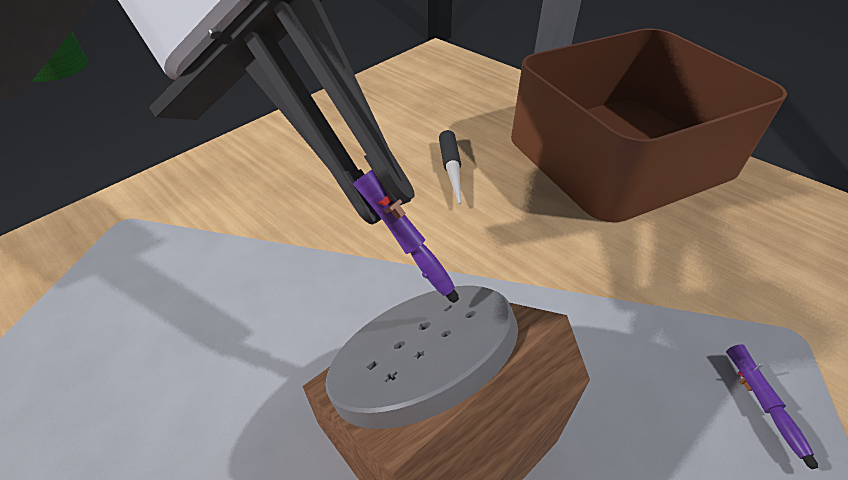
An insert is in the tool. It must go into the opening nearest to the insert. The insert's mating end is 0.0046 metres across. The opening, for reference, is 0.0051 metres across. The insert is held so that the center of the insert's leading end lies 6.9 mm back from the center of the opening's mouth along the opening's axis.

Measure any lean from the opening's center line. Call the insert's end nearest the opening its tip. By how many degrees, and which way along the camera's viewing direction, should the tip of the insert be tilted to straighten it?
5° away from the camera
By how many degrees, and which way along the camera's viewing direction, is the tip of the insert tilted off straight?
5° toward the camera
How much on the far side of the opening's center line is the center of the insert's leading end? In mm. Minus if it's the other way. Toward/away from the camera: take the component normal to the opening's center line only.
3.2
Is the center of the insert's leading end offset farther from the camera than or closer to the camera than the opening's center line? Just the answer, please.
farther
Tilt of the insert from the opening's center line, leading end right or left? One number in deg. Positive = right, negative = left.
13
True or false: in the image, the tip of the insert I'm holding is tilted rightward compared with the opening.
True
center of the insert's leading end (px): [455, 300]
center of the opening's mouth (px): [470, 314]
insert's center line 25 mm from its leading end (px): [421, 254]
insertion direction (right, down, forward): [0.39, 0.88, 0.29]
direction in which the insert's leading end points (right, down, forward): [0.58, 0.79, 0.19]
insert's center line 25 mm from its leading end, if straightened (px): [433, 248]
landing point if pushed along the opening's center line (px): [461, 314]
